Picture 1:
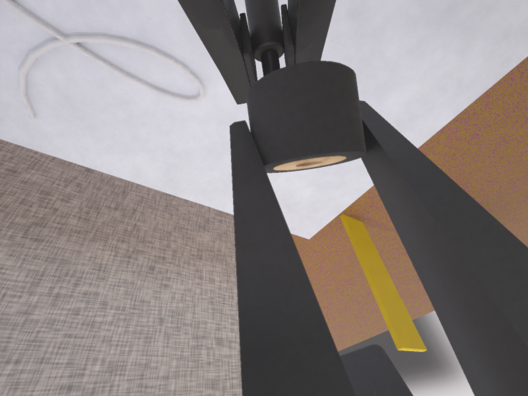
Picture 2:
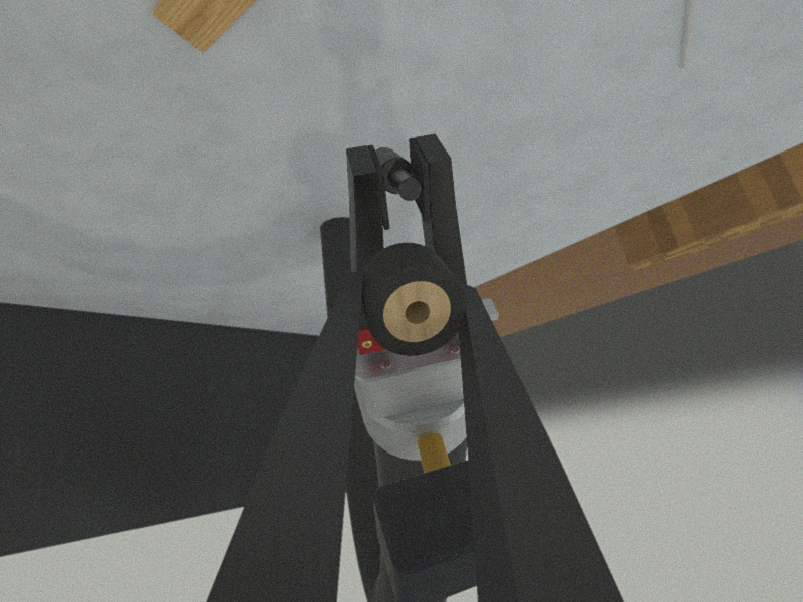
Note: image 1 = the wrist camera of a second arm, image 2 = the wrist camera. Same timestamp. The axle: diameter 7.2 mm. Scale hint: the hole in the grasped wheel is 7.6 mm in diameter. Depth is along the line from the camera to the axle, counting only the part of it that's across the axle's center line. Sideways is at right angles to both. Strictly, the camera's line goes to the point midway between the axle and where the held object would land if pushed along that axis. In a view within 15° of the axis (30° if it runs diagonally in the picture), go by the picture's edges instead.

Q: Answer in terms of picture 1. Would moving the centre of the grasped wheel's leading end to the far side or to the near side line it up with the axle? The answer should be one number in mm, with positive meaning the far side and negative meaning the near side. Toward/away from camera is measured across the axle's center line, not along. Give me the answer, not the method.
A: 30
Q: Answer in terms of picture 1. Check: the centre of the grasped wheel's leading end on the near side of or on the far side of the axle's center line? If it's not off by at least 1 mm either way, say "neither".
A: Near side
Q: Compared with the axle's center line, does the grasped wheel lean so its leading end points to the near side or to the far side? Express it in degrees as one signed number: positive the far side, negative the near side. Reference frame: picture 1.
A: 0
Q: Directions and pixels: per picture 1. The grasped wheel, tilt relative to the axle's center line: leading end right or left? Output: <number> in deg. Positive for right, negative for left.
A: 1
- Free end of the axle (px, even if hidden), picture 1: [278, 118]
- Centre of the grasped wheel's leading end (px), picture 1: [299, 89]
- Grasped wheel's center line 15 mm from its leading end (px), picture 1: [306, 142]
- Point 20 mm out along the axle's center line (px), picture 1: [285, 167]
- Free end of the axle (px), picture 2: [410, 189]
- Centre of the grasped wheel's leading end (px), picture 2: [403, 284]
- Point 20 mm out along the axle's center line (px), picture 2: [423, 203]
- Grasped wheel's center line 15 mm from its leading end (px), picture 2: [413, 303]
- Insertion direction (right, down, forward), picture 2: [-0.16, -0.43, 0.89]
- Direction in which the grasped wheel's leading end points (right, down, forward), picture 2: [-0.18, -0.43, 0.88]
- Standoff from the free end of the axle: 3 mm
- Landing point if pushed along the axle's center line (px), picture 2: [402, 281]
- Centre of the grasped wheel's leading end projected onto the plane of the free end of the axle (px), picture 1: [297, 80]
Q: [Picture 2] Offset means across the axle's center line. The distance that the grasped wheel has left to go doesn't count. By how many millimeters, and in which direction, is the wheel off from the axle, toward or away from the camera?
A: 26 mm away from the camera
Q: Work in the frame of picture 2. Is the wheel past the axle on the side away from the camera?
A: Yes
